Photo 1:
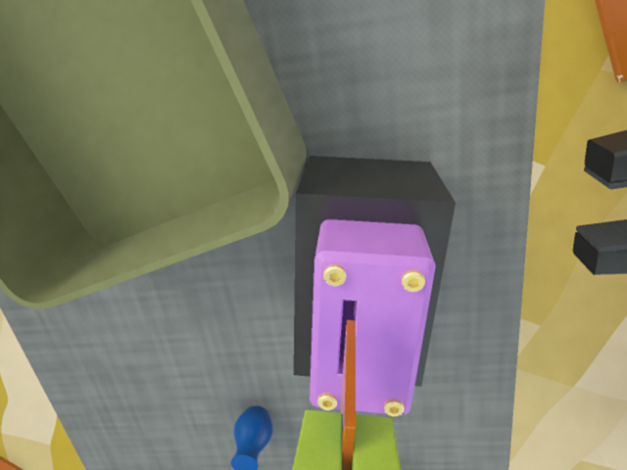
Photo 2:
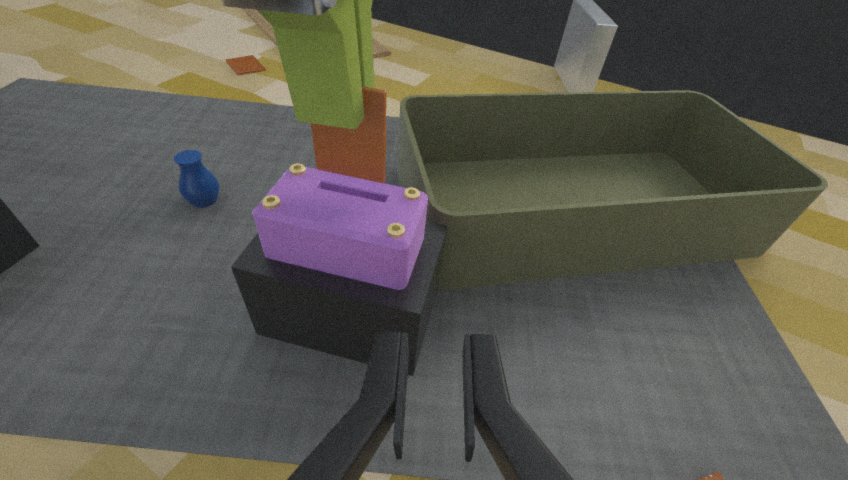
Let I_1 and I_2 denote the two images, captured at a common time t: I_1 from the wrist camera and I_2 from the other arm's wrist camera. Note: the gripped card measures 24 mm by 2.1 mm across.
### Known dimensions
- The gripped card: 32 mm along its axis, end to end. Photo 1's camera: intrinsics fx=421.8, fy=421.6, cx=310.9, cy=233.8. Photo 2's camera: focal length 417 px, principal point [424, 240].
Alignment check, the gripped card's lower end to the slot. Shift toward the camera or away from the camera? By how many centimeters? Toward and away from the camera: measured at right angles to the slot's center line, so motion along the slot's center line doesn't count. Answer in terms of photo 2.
away, 0.03 cm
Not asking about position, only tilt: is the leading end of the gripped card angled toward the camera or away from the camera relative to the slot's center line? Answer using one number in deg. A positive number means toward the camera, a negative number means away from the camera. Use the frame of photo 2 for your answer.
0
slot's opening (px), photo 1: [347, 340]
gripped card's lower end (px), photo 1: [348, 357]
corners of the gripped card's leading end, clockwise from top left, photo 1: [346, 319], [355, 320], [349, 392], [341, 391]
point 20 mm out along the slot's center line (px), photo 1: [345, 395]
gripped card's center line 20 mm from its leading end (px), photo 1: [346, 420]
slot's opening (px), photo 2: [352, 191]
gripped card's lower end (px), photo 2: [350, 175]
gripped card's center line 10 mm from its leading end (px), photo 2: [349, 150]
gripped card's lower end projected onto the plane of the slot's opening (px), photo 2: [351, 191]
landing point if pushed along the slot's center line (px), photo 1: [348, 339]
